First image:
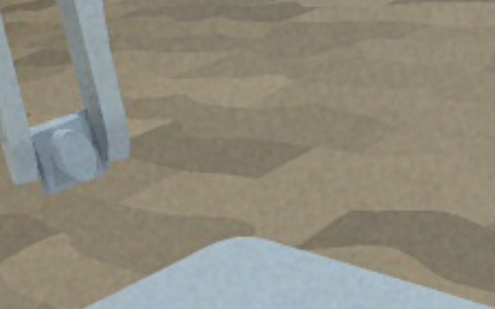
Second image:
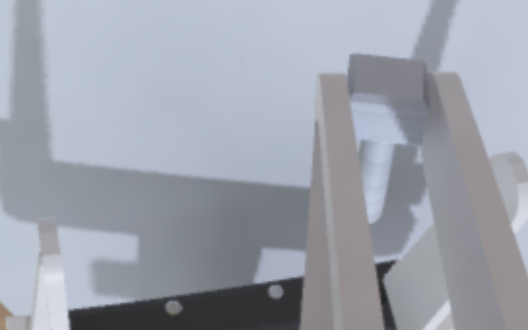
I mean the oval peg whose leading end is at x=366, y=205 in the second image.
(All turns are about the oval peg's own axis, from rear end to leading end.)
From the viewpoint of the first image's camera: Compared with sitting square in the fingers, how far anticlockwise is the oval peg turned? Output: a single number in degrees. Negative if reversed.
+7
